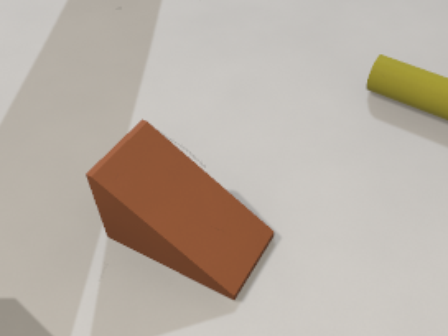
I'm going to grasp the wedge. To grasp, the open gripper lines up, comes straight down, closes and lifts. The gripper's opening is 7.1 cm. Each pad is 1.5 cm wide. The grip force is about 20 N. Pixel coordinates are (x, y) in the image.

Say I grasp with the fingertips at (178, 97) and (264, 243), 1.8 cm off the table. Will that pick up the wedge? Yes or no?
No
